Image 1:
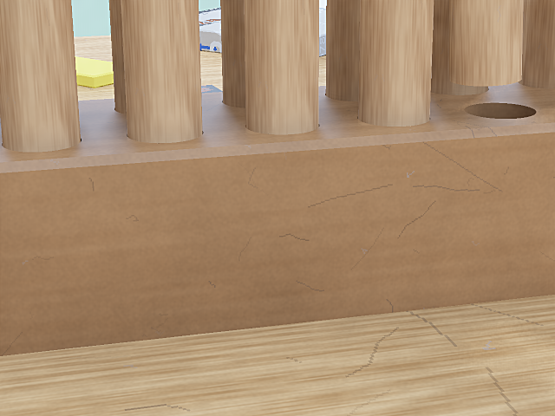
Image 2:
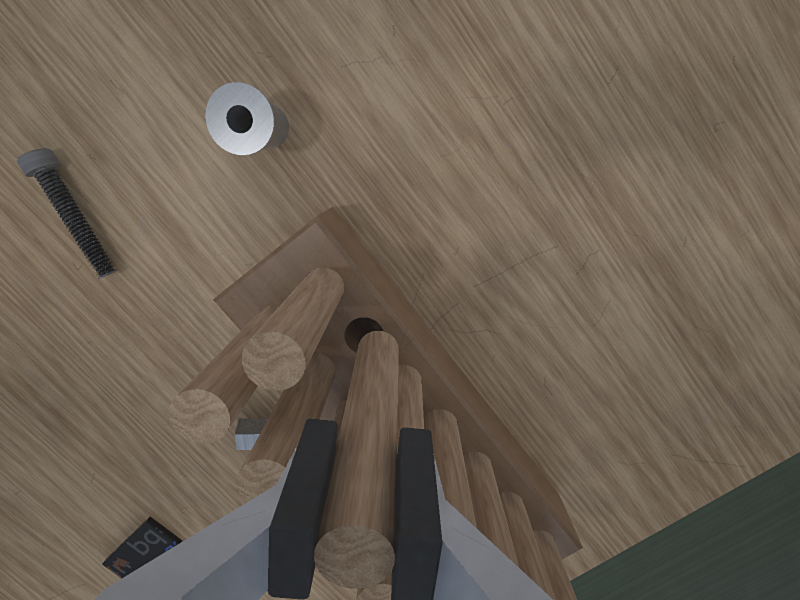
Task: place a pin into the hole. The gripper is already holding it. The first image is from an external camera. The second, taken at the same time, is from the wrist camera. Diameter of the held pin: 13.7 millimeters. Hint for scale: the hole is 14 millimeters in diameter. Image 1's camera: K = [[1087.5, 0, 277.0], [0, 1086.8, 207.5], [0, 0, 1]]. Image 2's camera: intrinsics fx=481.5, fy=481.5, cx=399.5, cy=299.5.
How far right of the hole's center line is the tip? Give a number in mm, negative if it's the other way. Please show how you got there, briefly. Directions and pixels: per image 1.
Tip at (485, 78), hole at (500, 110)
Gap along the axis ≈ 7.2 mm
Pushed straight in, it lands at (483, 115)
Its miss has a component of 16.6 px left
Scale that way ≈ 5.19 px/mm
Offset = 16.6 / 5.19 = 3.2 mm
Answer: -3.2
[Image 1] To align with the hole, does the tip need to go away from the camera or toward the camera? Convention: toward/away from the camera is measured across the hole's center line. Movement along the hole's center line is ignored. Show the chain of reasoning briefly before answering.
Image 1: tip at (485, 78), hole at (500, 110)
Image 2: tip at (378, 349), hole at (364, 336)
Let g be the gap along the axis, d the offset away from image 1's camera, and s the offset to the right in image 1
s ≈ -3.2 mm
In image 1 it looks 6.0 mm out along the axis: 0.97 g + 0.22 d = 6.0
In image 2 it looks 5.7 mm across the axis (right is positive): -0.89 d - 0.45 s = 5.7
Solving: g = 7.3 mm, d = -4.8 mm
Answer: Away
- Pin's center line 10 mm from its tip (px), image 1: (485, 26)
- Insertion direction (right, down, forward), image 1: [0.01, 0.95, 0.31]
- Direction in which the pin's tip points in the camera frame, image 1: [0.05, 0.95, 0.31]
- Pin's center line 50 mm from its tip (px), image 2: (368, 435)
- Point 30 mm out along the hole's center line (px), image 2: (355, 372)
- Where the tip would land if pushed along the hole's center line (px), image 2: (379, 341)
